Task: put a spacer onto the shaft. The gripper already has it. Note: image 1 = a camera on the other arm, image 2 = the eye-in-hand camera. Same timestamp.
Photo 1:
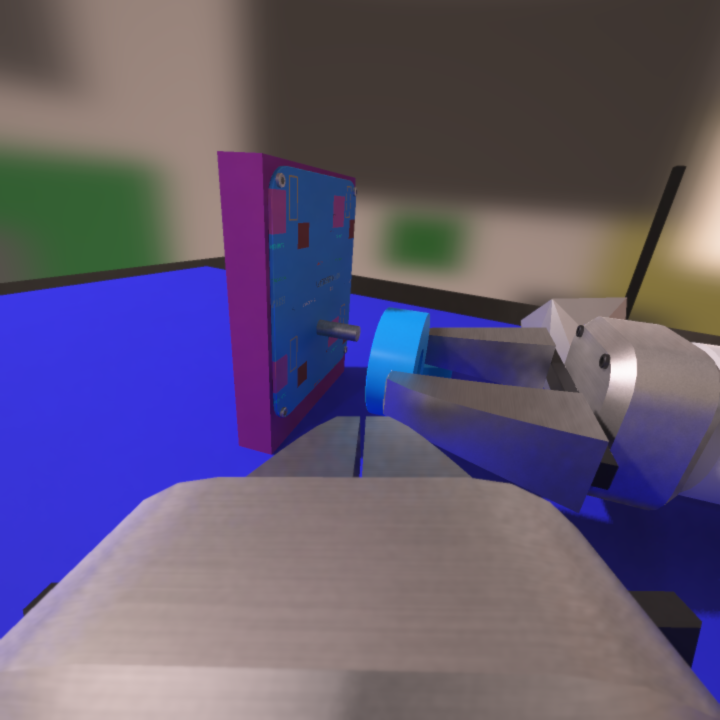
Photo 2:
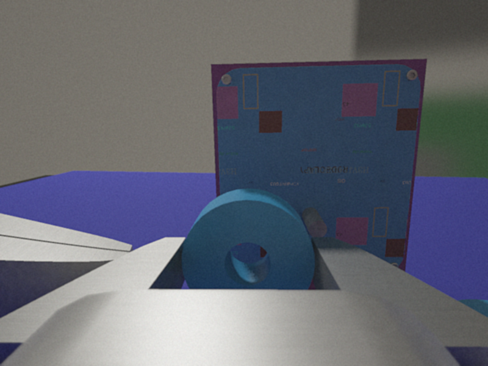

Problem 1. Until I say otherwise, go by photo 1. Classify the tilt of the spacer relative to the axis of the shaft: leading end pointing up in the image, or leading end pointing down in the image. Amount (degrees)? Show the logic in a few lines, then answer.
Leading end at [380, 360]
10 mm back along its center line: [402, 364]
If it were straight, that would be at [402, 364]
The difference has a component of 0.0 px down in the image
At about 2.27 px/mm, that's 0.0 / 2.27 = 0.0 mm
Its tail end leans asin(0.0 / 10) = 0° that way
Answer: 0°
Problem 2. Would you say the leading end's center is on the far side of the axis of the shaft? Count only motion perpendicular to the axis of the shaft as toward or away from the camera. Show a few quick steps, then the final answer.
Photo 1: leading end at [380, 360], shaft at [358, 334]
Photo 2: leading end at [248, 244], shaft at [317, 229]
Let g be the gap along the axis, d the offset away from photo 1's camera, and s the offset downward in photo 1
s ≈ 10.7 mm
In photo 1 it looks 12.0 mm out along the axis: 0.96 g + 0.26 d - 0.01 s = 12.0
In photo 2 it looks -27.7 mm across the axis (right is positive): 0.65 d - 0.76 s = -27.7
Solving: g = 20.8 mm, d = -30.1 mm
Answer: no
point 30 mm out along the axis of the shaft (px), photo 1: [412, 343]
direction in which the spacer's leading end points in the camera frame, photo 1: [-0.95, -0.18, 0.25]
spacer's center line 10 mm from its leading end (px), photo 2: [248, 255]
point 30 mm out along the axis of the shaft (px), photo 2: [332, 257]
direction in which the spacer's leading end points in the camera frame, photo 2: [0.04, -0.22, 0.97]
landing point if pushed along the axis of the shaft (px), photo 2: [250, 227]
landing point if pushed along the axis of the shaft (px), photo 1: [337, 352]
